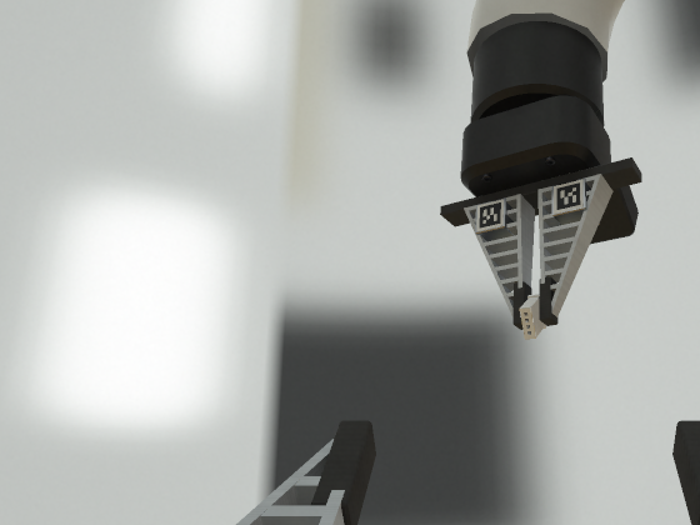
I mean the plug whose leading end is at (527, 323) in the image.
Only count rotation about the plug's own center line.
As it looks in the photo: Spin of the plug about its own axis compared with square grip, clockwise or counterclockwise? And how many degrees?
6 degrees clockwise
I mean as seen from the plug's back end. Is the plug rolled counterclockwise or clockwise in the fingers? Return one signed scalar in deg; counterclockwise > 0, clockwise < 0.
6
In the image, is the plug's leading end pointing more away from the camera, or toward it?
toward
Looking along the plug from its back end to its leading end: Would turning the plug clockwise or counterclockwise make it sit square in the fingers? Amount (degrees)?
6 degrees clockwise
